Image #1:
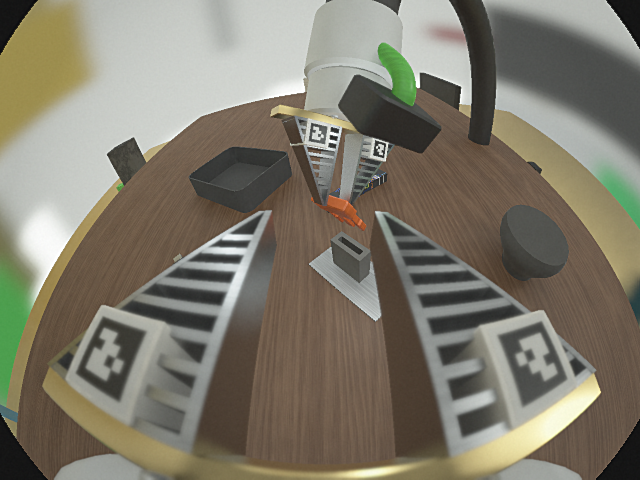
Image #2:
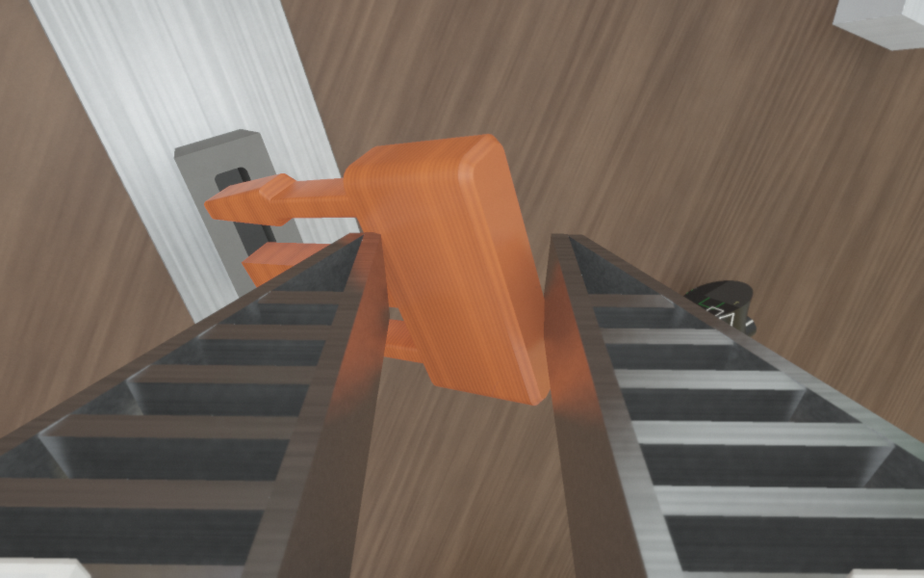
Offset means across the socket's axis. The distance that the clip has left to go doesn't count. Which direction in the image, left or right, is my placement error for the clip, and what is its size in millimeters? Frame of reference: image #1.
Right, 3.4 mm

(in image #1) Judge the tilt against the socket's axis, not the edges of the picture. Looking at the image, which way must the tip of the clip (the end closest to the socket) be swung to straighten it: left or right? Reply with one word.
left

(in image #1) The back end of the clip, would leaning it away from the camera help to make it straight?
Yes

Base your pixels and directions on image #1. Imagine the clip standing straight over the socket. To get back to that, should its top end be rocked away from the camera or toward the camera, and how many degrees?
Away from the camera, 22 degrees.

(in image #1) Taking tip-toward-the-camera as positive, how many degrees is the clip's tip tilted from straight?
-22 degrees

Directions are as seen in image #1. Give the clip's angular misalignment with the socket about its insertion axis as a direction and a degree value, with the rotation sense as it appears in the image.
anticlockwise 8 deg

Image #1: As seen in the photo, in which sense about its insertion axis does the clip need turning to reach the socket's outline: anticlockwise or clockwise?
clockwise

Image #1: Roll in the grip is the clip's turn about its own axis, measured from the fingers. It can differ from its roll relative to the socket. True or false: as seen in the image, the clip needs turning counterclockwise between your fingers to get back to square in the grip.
False
